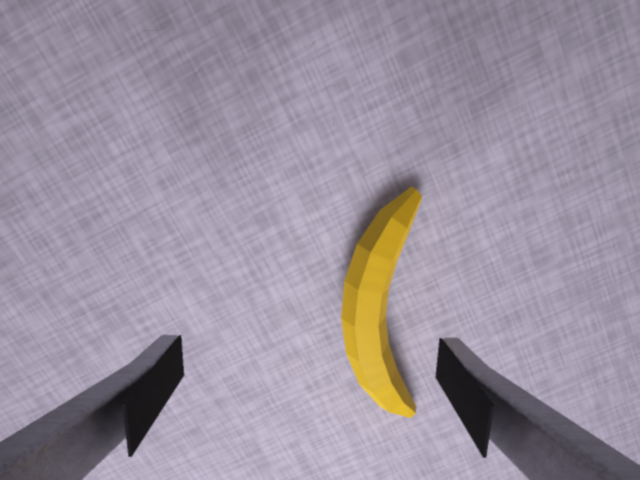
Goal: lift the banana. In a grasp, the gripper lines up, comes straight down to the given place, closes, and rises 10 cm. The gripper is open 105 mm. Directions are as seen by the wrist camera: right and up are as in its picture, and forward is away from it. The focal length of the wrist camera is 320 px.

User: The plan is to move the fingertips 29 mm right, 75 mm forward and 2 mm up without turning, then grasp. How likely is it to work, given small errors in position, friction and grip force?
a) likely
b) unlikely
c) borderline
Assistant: a

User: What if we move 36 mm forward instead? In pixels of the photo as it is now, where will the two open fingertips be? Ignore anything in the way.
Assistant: (212, 330) and (411, 332)

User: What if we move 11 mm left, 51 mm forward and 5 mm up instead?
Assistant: (201, 313) and (385, 315)

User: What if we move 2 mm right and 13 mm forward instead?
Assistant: (200, 345) and (431, 347)

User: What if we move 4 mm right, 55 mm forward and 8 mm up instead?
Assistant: (229, 307) and (409, 309)

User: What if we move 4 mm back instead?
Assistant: (178, 359) and (440, 361)

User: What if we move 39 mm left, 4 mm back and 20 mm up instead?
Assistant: (80, 309) and (345, 313)

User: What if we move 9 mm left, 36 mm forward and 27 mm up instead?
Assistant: (194, 278) and (394, 281)

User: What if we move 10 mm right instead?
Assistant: (207, 355) and (460, 357)
